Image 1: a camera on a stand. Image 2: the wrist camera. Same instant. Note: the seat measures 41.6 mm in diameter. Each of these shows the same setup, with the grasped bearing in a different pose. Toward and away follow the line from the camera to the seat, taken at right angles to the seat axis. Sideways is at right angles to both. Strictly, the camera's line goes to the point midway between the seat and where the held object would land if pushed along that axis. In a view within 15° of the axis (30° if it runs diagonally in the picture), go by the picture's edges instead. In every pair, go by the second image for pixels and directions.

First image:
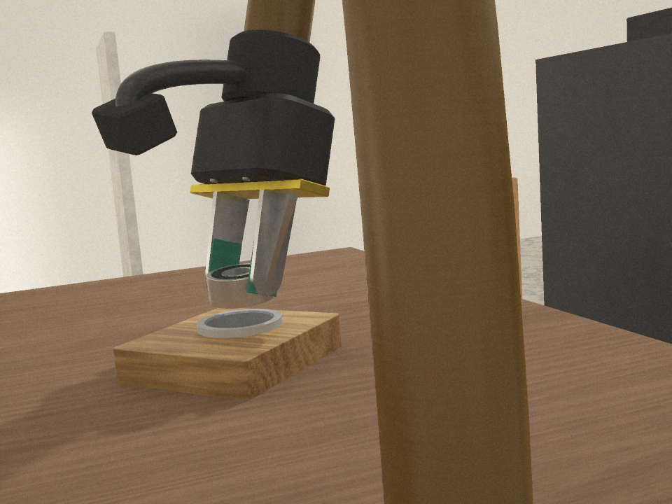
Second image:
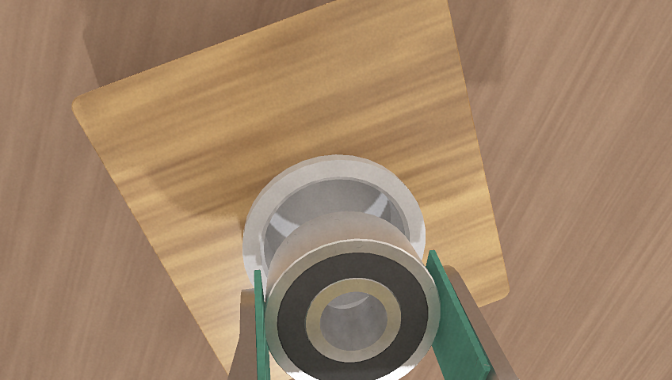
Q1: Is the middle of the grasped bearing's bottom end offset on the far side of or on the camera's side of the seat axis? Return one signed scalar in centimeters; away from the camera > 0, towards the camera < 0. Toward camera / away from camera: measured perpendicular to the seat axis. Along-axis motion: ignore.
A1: 0.39

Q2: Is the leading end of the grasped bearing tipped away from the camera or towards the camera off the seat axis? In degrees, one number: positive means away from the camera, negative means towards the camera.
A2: 4

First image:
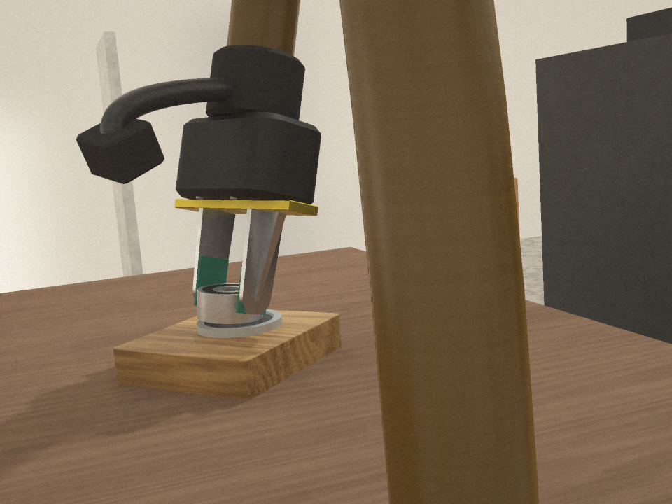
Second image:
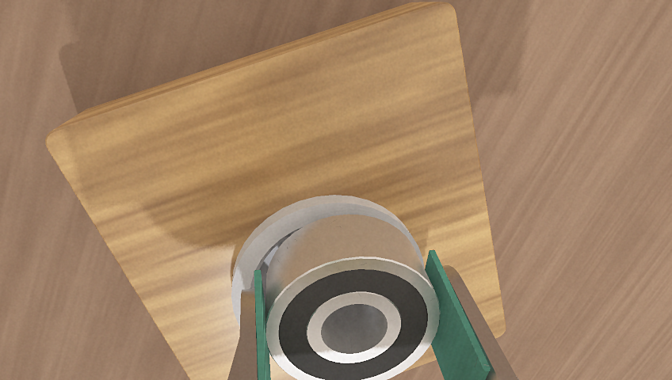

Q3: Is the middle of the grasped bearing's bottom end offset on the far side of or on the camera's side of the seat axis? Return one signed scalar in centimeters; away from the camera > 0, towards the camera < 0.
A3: -0.39

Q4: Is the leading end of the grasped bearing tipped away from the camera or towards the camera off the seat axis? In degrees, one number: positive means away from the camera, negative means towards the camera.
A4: -4

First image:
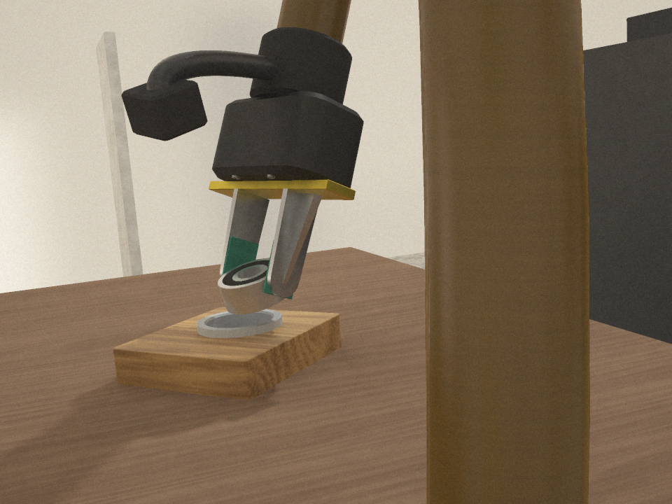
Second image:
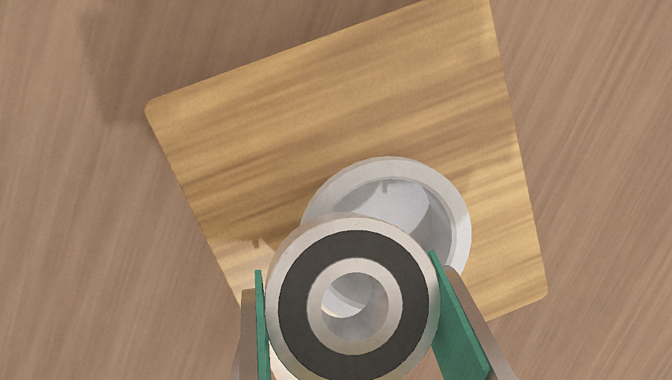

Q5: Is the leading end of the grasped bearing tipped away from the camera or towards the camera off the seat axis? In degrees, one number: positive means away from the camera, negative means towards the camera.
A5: 15

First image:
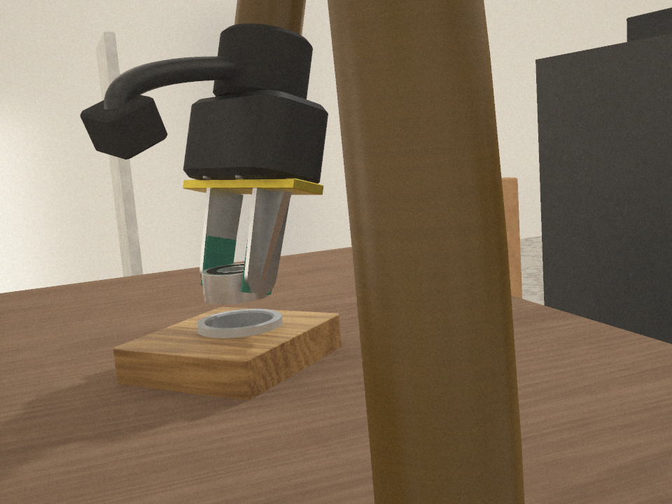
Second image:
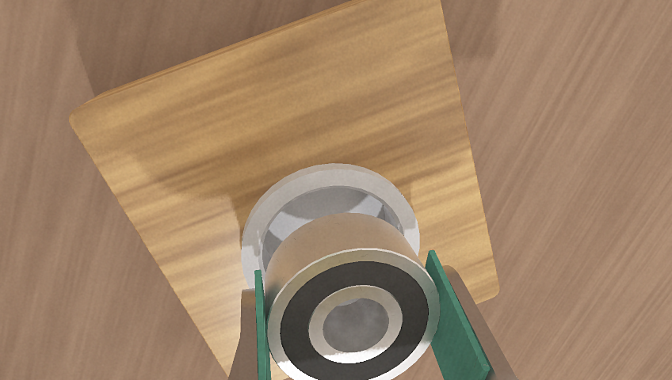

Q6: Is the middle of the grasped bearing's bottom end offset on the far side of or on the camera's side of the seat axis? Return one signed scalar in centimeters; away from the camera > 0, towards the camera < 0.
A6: 0.00

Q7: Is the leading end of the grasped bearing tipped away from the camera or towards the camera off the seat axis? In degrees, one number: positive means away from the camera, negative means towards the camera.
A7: 0

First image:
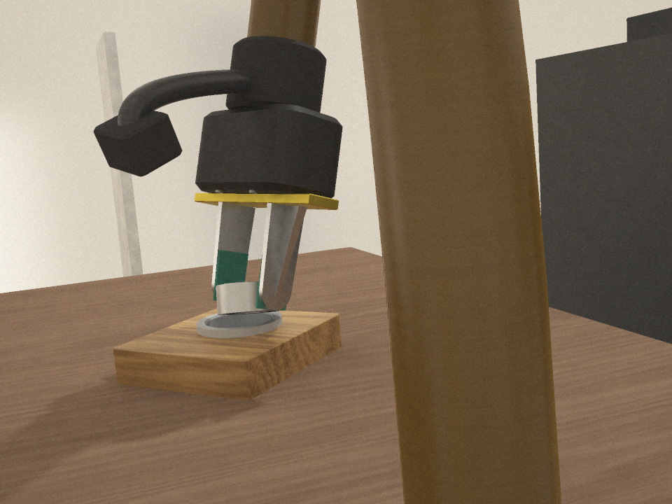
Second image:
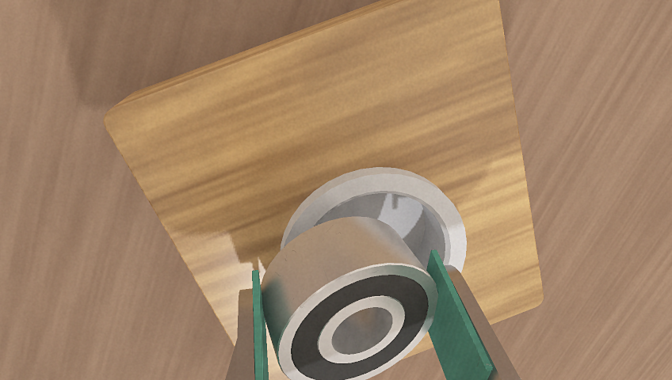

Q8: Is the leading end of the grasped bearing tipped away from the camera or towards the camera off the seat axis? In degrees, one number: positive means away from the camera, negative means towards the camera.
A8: -13
